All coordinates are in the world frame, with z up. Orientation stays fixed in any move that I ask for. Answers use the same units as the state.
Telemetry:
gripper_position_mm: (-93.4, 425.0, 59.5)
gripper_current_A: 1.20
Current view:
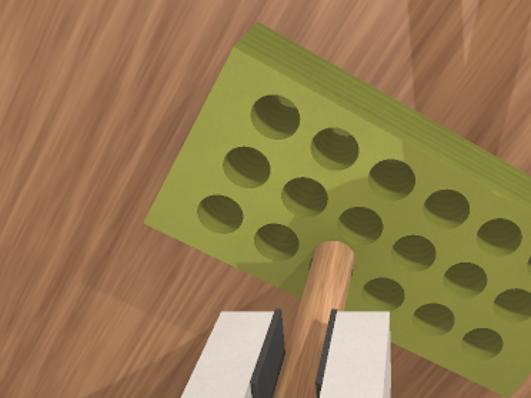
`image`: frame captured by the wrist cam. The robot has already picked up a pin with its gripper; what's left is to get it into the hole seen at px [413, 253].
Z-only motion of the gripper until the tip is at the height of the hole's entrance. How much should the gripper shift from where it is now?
(0.0, 0.0, -0.6)

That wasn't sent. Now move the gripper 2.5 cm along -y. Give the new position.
(-93.4, 400.0, 59.5)
